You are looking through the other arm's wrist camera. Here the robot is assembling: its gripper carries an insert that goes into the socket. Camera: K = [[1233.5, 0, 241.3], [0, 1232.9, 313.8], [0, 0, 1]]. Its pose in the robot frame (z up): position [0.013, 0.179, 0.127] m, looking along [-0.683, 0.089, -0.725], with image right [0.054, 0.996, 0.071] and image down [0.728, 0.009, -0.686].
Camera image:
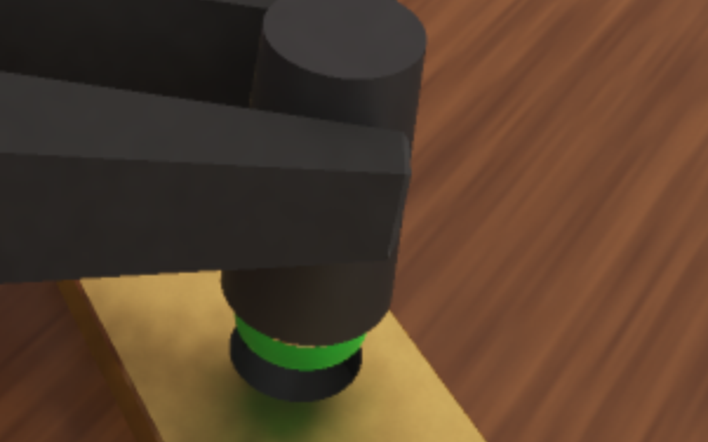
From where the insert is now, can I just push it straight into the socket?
Yes. It's lined up and straight, so guide it straight in.
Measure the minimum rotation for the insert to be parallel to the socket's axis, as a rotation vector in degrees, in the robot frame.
[0, 0, 0]
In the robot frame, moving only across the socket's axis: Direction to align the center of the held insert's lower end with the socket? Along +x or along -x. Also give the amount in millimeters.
0 mm
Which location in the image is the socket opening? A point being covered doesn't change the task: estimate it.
(295, 350)
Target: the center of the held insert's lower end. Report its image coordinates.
(300, 322)
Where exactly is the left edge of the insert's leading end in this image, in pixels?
(238, 312)
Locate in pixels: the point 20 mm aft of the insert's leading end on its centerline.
(318, 202)
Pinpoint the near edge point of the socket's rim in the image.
(287, 401)
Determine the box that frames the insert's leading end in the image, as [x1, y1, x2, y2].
[237, 277, 363, 370]
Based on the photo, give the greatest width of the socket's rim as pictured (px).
134 px
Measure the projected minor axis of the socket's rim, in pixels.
99 px
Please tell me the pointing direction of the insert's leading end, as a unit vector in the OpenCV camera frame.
[-0.07, 0.69, 0.72]
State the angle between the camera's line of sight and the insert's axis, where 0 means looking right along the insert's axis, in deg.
44°
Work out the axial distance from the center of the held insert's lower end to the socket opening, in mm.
5 mm
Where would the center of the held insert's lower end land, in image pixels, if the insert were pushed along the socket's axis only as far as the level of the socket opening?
(296, 349)
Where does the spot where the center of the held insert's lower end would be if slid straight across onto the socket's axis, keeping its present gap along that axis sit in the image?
(299, 322)
